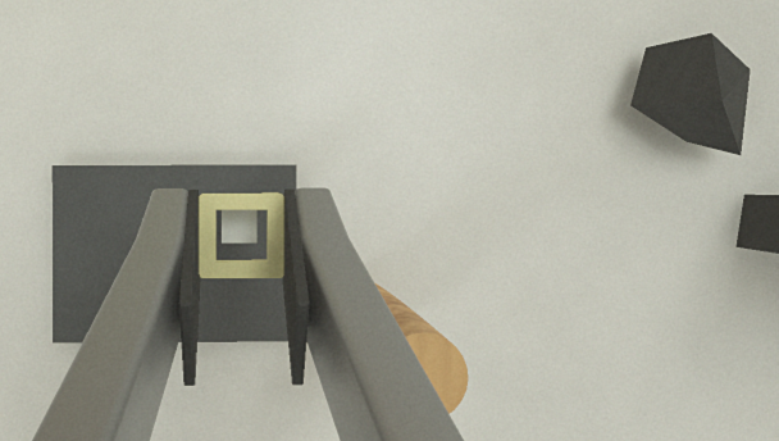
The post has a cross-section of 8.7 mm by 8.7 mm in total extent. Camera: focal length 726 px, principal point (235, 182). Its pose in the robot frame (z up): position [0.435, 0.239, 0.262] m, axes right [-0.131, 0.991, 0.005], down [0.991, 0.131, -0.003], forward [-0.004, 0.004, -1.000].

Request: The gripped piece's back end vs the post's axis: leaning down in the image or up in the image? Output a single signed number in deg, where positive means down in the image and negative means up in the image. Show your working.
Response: Leading end at (241, 234)
10 mm back along its center line: (241, 237)
If it were straight, that would be at (241, 237)
The difference has a component of 0.0 px down in the image
At about 4.47 px/mm, that's 0.0 / 4.47 = 0.0 mm
Its back end leans asin(0.0 / 10) = 0° that way
=> 0
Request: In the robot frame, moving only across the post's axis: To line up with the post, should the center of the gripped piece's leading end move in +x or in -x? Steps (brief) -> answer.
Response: Move right ≈ -0.4 mm, along [-0.13, 0.99, 0.00]
Move down in the image ≈ -1.6 mm, along [0.99, 0.13, 0.00]
x: -0.4 × -0.13 + -1.6 × 0.99 = -1.5 mm
=> -x
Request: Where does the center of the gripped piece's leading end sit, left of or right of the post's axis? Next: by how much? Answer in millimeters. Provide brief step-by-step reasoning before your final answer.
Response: Leading end at (241, 234), post at (239, 225)
Gap along the axis ≈ 8.8 mm
Pushed straight on, it lands at (240, 231)
Its miss has a component of 1.6 px right
Scale that way ≈ 4.01 px/mm
Offset = 1.6 / 4.01 = 0.4 mm
=> 0.4 mm right
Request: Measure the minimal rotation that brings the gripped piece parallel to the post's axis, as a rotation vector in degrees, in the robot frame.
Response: [0, 0, 0]
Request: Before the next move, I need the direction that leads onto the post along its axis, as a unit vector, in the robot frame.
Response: [0.00, 0.00, -1.00]
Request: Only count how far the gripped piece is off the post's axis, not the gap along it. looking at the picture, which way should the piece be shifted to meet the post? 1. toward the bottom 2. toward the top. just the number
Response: 2
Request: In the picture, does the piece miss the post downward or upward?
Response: It misses downward in the picture.
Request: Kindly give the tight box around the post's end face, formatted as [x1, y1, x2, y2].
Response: [221, 207, 256, 243]
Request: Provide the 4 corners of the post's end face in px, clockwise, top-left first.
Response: (221, 208), (256, 207), (256, 242), (221, 243)
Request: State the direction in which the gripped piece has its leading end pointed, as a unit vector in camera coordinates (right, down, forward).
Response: [0.00, 0.00, 1.00]
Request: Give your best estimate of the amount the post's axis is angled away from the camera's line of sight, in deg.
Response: 3
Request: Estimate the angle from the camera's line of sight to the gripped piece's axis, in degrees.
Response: 4
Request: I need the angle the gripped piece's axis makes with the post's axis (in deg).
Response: 0
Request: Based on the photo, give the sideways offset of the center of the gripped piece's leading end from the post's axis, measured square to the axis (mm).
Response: 1.6
